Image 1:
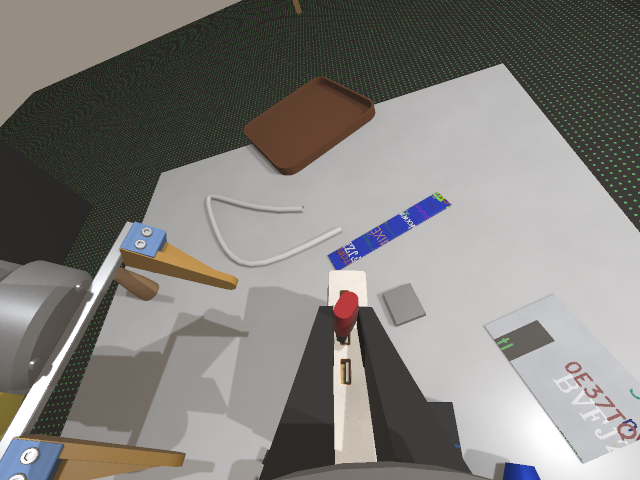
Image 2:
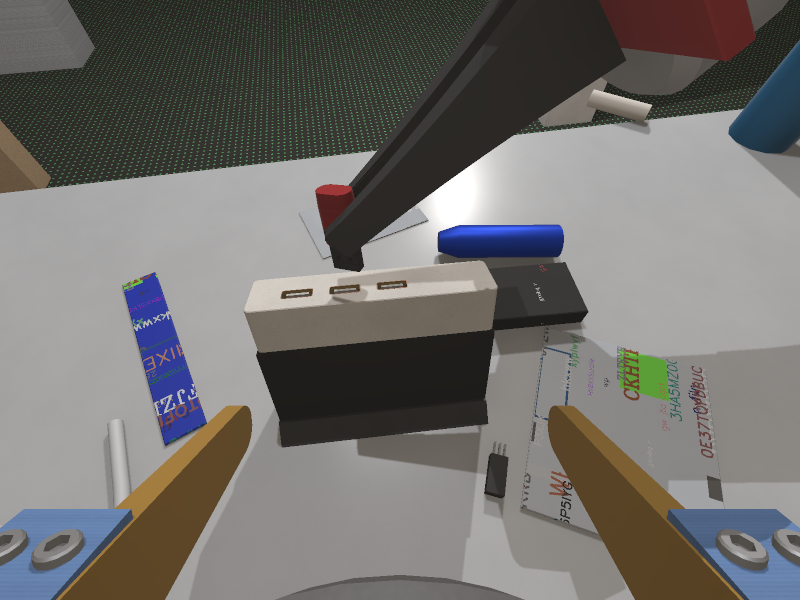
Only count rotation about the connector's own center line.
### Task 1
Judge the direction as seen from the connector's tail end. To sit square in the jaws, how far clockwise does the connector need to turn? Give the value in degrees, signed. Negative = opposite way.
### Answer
-29

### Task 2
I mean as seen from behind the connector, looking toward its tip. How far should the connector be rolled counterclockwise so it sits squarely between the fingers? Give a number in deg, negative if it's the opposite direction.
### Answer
29

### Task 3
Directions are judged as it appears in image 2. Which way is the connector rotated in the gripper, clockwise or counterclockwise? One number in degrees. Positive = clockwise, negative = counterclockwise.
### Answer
29

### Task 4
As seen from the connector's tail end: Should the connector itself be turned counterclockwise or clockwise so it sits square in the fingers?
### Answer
Counterclockwise
